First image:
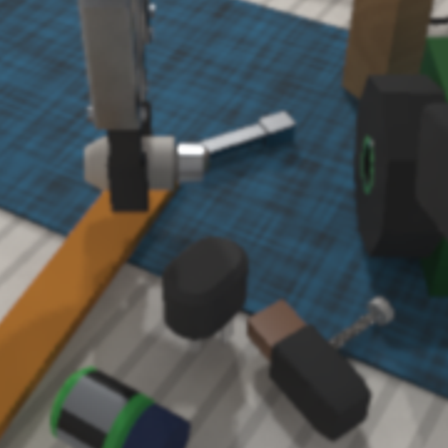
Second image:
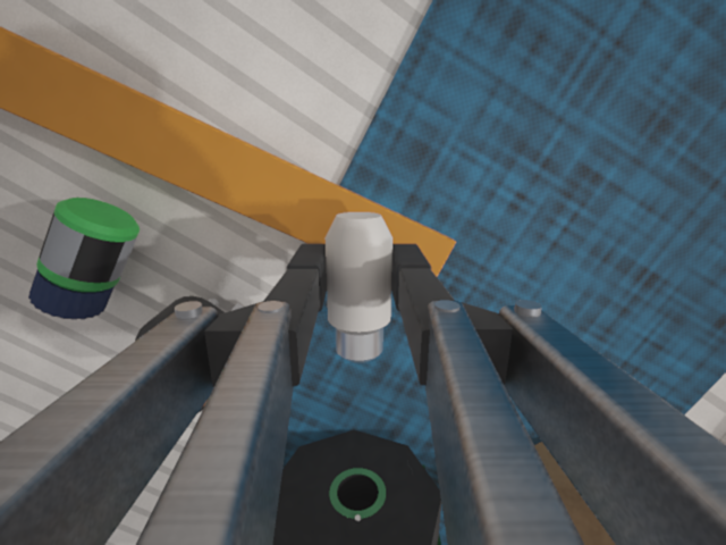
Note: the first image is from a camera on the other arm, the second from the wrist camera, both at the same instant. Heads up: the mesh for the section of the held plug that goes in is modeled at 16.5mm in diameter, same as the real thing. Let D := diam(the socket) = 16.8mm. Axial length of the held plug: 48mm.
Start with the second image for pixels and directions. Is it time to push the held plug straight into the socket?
No. Shift the held plug 1 mm left and 1 mm toward the camera. Then slide it straight in.

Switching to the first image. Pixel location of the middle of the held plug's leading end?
(209, 164)

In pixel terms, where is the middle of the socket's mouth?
(367, 165)

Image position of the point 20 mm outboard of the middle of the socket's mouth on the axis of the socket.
(316, 164)

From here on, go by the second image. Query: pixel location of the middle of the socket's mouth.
(357, 491)

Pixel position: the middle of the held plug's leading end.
(359, 353)

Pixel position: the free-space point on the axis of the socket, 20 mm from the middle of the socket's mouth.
(357, 451)

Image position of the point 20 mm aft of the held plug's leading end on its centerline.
(359, 300)

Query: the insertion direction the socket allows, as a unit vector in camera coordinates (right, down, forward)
[0.00, 0.95, 0.31]

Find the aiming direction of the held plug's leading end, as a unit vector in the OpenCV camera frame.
[0.00, 0.95, 0.31]

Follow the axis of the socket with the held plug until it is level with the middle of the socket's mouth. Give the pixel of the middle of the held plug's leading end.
(359, 490)

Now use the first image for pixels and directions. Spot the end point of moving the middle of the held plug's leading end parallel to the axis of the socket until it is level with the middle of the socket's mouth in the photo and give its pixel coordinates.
(367, 164)

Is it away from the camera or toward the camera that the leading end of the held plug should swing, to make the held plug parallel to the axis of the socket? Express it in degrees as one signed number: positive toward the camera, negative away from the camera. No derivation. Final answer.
0

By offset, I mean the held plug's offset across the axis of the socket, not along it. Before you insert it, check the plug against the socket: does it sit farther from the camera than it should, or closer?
Farther

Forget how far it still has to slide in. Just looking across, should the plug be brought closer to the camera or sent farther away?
closer
